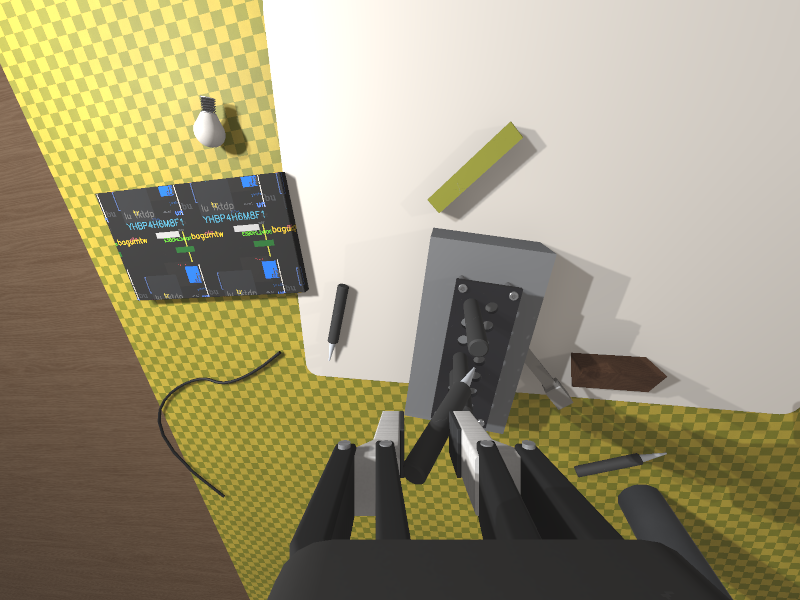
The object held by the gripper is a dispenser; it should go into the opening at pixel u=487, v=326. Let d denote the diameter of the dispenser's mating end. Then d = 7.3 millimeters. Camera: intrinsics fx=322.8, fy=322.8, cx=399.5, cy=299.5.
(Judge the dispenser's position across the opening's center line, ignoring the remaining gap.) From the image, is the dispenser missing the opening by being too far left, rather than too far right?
Yes
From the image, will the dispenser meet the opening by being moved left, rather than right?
No
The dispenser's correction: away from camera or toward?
Toward the camera.
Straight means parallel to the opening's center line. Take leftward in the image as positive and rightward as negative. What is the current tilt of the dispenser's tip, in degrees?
-20°
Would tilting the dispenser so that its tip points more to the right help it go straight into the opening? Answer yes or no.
no
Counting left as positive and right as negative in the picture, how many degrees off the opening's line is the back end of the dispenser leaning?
20°
